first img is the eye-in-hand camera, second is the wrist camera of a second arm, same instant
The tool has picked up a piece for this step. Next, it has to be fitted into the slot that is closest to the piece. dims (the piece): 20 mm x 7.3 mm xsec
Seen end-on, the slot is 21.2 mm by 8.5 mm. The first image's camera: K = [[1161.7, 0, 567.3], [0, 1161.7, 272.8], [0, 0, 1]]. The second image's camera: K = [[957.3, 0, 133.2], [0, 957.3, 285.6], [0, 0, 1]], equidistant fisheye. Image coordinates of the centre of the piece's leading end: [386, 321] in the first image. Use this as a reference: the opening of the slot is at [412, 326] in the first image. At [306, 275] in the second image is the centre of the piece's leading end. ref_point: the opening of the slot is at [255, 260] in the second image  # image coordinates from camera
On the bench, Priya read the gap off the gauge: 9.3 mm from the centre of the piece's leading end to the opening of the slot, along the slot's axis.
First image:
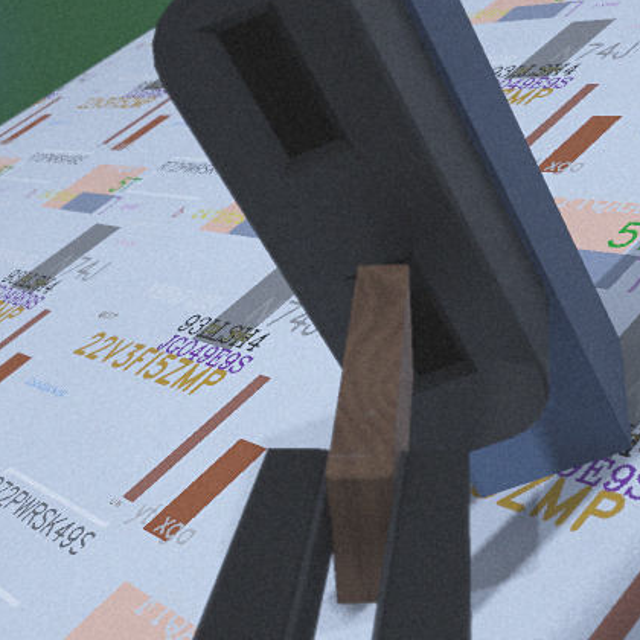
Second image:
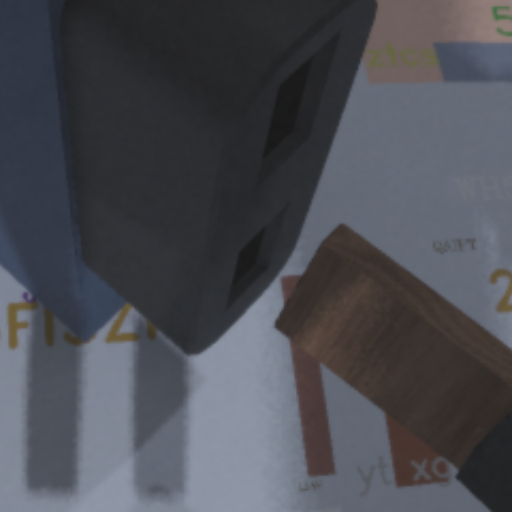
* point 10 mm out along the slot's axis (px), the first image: [406, 362]
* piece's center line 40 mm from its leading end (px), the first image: [368, 495]
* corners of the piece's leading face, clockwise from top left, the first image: [358, 264], [408, 263], [412, 375], [365, 376]
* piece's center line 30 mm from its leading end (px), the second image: [455, 388]
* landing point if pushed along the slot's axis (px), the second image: [262, 238]
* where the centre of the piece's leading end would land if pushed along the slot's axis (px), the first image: [393, 289]

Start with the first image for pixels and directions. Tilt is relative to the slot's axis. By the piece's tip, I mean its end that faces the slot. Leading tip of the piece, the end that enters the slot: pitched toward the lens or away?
Away

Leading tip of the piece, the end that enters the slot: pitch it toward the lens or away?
Toward the lens

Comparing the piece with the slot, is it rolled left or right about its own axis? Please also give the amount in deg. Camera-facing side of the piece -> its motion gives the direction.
right, 24 degrees

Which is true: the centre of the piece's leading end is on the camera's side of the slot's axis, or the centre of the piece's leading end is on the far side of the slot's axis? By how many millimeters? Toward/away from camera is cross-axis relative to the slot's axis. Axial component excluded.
camera's side, 6.6 mm

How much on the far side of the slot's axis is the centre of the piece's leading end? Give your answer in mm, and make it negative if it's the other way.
-6.6

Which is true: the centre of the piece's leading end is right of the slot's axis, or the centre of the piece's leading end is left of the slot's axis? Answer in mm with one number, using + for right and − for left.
-4.2

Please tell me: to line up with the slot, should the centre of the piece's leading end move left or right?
right

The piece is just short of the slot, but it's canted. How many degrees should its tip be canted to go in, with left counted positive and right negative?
-3°

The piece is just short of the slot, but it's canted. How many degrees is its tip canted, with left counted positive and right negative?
+3°
